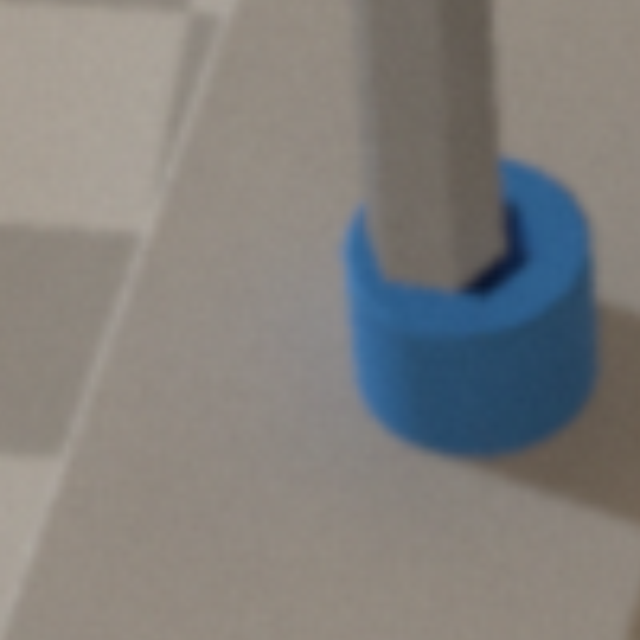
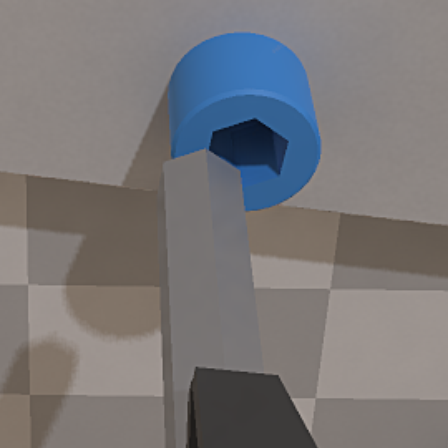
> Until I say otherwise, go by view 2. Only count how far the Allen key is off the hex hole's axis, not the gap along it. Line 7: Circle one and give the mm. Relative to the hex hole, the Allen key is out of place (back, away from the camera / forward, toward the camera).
Forward, toward the camera, 1.7 mm
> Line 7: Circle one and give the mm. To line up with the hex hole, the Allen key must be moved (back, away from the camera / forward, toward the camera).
Back, away from the camera, 1.7 mm
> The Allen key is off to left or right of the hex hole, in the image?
Left
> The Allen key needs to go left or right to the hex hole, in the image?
Right
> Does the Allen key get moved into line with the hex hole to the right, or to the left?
right
